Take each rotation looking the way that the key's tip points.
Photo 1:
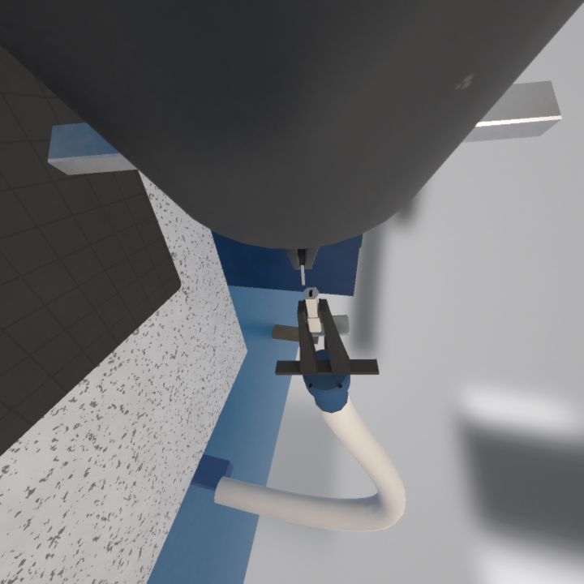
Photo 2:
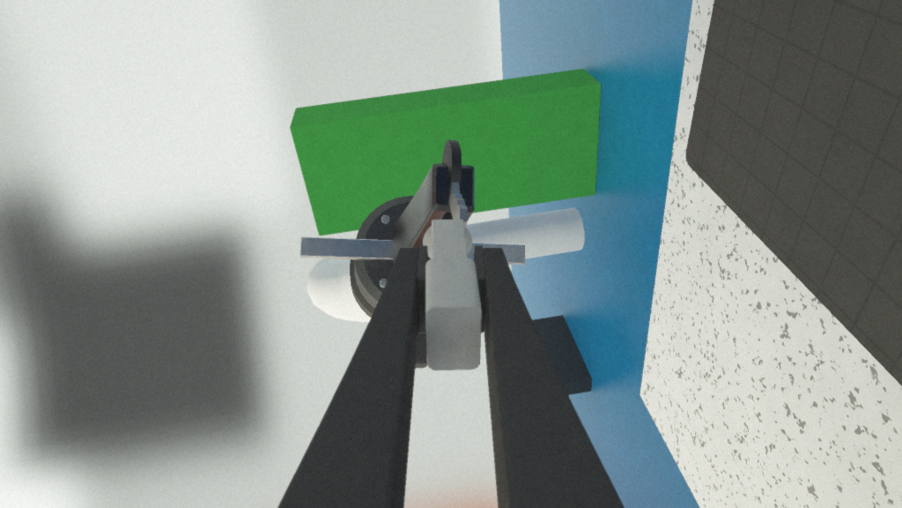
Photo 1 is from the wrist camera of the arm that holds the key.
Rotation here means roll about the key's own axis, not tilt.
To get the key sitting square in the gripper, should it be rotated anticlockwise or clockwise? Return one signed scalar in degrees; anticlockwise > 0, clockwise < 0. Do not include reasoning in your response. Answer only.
-2
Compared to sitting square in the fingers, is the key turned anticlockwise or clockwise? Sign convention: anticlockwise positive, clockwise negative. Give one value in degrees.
+2
